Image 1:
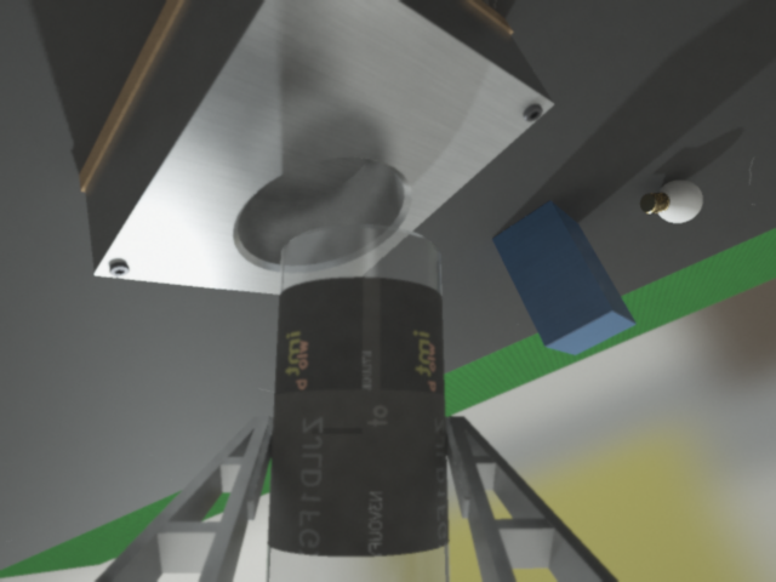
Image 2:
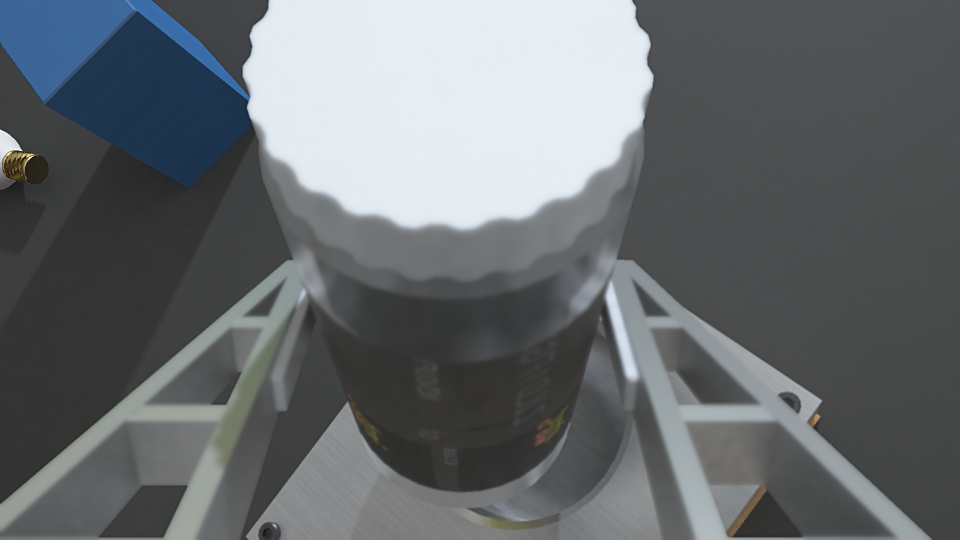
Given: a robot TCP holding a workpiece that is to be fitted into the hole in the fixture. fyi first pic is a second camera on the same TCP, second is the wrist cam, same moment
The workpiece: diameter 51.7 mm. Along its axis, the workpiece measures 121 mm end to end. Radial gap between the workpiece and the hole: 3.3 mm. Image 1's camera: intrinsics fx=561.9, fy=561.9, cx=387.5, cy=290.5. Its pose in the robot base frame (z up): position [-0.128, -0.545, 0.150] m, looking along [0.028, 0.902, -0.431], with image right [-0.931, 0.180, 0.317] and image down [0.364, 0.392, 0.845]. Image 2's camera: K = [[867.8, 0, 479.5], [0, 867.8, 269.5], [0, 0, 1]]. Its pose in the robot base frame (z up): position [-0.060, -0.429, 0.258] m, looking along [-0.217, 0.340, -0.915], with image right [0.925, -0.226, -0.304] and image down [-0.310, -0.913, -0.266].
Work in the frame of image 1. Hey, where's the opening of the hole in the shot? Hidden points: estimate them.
[325, 222]

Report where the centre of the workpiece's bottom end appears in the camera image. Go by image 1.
[361, 251]

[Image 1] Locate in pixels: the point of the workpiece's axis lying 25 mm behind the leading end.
[360, 326]

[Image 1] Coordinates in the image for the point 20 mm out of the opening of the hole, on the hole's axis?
[342, 271]

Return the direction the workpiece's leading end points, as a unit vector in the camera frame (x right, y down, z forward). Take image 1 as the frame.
[0.00, -0.96, 0.26]

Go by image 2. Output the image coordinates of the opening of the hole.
[512, 403]

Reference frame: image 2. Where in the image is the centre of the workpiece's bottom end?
[464, 403]

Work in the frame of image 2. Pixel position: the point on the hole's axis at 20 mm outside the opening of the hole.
[490, 393]

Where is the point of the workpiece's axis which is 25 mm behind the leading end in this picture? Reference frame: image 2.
[462, 363]

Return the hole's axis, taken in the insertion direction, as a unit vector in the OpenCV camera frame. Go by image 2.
[0.30, 0.27, 0.91]

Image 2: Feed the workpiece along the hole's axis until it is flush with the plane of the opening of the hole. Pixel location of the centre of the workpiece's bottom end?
[483, 411]

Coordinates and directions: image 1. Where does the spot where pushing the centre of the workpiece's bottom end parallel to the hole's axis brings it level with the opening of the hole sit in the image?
[347, 214]

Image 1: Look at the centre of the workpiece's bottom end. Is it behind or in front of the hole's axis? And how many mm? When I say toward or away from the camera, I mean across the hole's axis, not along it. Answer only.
0.3 mm in front

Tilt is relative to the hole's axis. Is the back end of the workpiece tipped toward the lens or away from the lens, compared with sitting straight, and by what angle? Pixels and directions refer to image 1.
Away from the lens, 10°

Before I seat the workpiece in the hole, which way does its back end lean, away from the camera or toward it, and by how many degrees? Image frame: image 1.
Away from the camera, by 10 degrees.

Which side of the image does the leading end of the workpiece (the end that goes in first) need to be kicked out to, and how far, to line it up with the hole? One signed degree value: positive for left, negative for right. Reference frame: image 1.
19°

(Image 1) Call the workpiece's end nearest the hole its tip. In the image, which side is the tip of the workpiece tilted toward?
Right
